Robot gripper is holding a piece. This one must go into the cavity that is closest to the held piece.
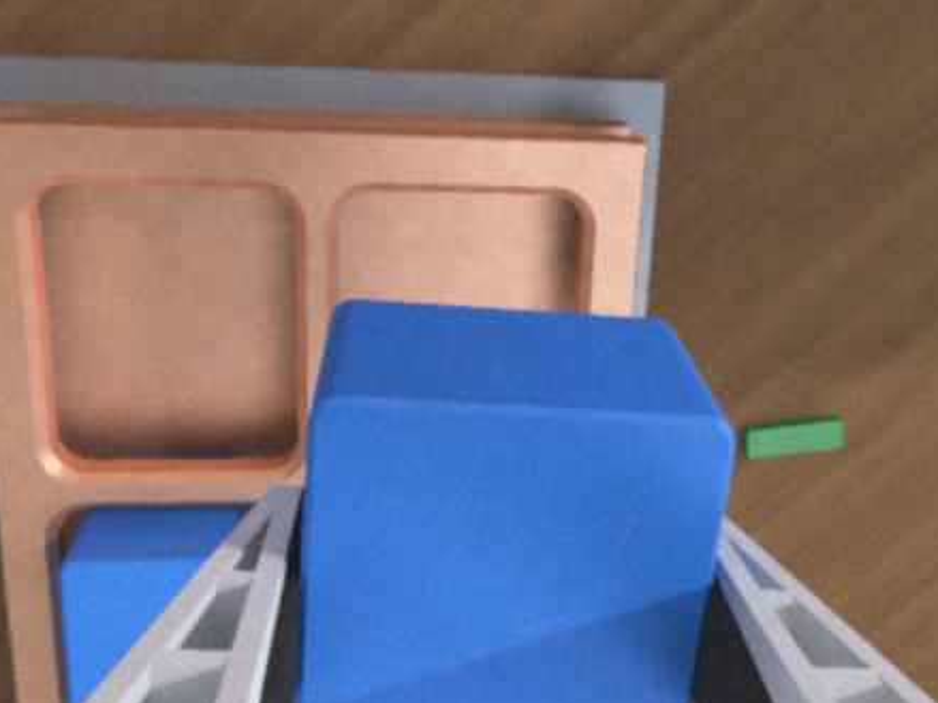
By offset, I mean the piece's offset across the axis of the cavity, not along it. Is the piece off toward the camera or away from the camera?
toward the camera
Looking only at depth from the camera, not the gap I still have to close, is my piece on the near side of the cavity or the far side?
It's on the near side.
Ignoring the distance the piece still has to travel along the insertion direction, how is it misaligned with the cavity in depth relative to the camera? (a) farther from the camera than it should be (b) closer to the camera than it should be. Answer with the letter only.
b
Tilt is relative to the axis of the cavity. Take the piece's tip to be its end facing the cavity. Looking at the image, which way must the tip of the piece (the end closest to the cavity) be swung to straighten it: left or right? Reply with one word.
left
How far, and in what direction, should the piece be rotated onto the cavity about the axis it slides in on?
3 degrees counterclockwise
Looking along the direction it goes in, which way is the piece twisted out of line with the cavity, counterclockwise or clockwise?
It's twisted 3° clockwise out of line.
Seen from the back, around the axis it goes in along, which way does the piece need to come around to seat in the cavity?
Counterclockwise
